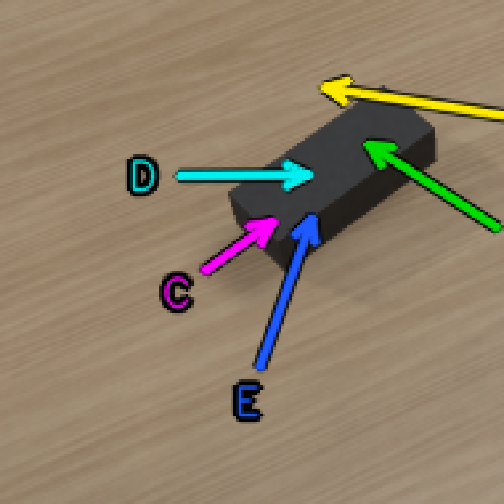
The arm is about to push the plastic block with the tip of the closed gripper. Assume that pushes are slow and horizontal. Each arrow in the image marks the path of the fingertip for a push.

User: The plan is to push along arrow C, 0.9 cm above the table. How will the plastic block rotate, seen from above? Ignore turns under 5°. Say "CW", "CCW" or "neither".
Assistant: neither
